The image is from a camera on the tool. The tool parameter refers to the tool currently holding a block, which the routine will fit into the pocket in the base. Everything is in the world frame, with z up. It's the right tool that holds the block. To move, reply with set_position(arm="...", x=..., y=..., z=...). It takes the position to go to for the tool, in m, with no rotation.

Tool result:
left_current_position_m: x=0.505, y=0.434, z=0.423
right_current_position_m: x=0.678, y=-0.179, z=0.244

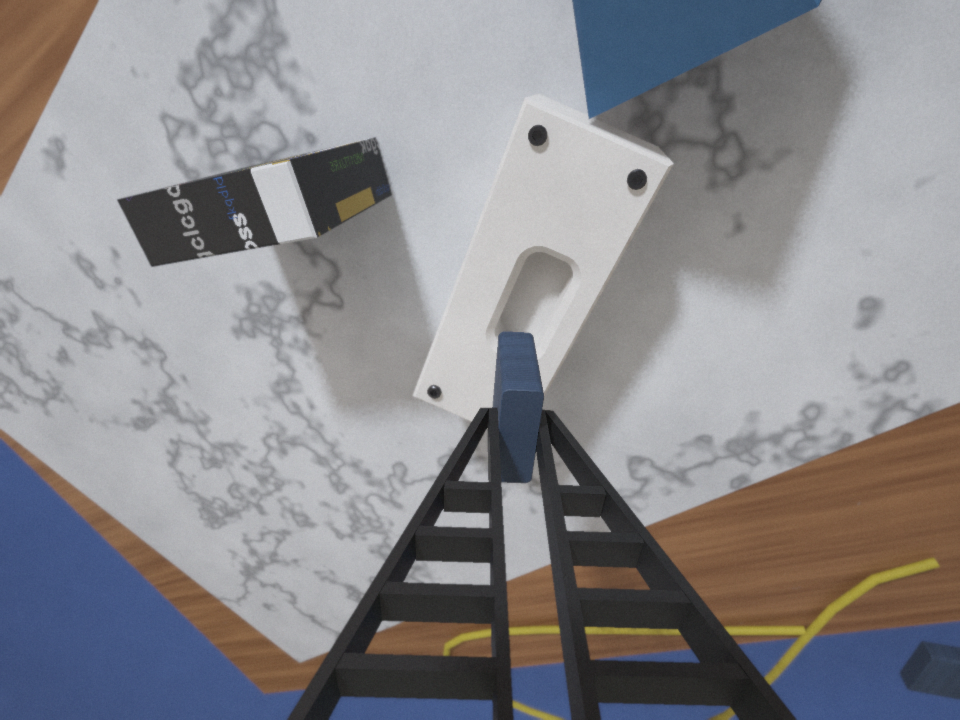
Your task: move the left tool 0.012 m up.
set_position(arm="left", x=0.505, y=0.434, z=0.435)
